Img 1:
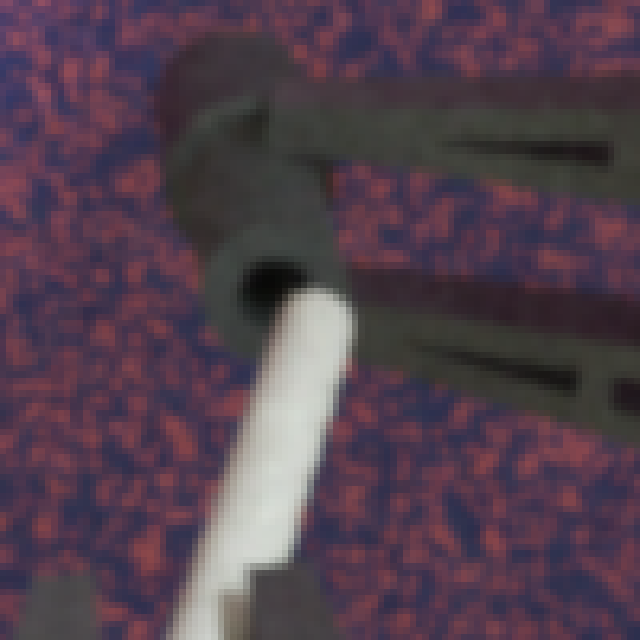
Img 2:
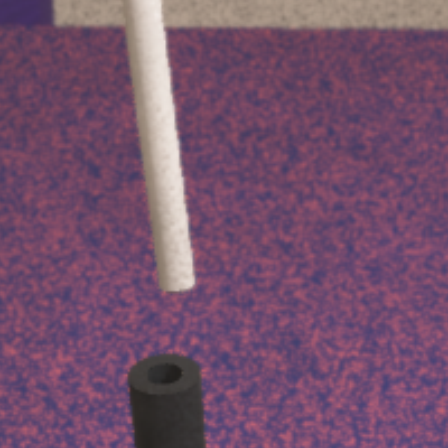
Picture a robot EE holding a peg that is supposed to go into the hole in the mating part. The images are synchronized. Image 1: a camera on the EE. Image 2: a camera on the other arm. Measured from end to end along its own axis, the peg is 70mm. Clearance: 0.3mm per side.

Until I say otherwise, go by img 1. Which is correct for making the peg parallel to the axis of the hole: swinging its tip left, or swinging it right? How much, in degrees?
Left, 11 deg

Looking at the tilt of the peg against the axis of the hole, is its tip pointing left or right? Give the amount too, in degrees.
Right, 11 deg

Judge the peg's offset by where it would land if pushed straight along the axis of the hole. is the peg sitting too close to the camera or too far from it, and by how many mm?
too close to the camera, 2 mm

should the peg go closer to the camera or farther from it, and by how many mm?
farther from the camera, 2 mm
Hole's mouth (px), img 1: [274, 294]
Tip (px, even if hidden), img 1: [316, 324]
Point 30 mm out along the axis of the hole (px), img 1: [309, 455]
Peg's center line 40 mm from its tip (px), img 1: [231, 588]
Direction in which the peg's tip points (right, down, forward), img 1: [0.14, -0.25, 0.96]
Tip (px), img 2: [177, 288]
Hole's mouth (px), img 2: [164, 373]
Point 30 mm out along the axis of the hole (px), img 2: [146, 168]
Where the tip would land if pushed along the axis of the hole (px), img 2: [184, 377]
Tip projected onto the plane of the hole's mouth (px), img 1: [300, 257]

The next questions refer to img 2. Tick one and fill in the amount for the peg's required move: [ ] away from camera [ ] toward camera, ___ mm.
Away from camera, 1 mm
